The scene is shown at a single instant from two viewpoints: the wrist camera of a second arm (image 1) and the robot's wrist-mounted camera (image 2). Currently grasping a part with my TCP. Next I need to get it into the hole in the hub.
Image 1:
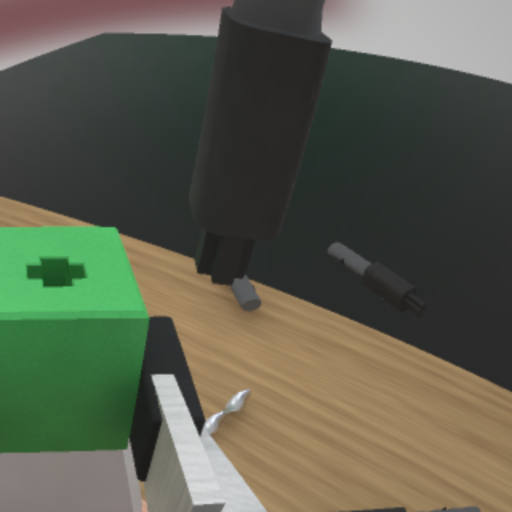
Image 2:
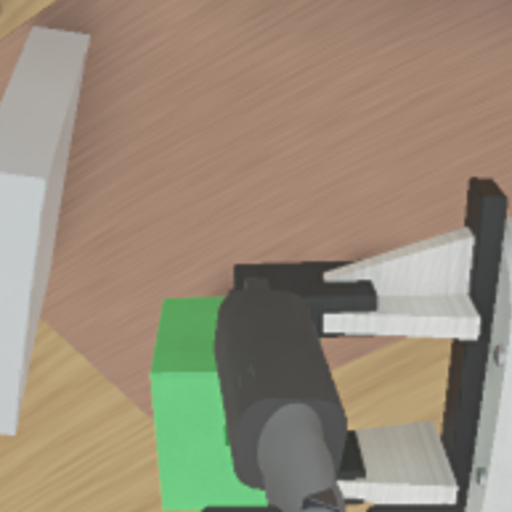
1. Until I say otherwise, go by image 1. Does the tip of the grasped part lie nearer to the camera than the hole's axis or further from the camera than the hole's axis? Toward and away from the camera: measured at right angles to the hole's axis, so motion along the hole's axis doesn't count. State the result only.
Further
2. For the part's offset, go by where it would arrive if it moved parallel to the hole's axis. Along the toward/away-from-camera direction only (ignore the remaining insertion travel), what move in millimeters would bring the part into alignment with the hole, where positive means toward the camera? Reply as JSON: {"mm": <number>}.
{"mm": 7.9}
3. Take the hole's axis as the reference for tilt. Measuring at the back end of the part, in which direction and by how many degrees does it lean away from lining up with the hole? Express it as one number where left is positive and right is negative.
-2°
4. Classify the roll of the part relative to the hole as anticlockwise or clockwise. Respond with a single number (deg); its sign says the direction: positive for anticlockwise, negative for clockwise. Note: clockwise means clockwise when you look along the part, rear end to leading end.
-8
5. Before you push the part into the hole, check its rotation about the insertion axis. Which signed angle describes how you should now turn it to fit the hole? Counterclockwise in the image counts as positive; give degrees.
+8°
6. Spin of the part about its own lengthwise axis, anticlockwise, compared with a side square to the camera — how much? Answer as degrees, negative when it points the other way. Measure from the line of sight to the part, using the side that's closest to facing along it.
17
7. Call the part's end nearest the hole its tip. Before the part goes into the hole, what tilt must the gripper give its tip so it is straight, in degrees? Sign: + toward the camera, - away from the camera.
+6°
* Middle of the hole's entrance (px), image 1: [56, 270]
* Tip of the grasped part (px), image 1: [218, 270]
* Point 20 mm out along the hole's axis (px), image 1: [59, 177]
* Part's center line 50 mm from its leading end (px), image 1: [274, 33]
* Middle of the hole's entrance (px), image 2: [251, 436]
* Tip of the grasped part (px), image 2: [252, 299]
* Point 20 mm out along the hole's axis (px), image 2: [251, 492]
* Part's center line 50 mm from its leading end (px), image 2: [288, 439]
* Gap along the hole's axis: 0.8 mm
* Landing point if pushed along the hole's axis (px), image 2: [252, 297]
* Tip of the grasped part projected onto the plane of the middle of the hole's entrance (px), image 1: [217, 273]
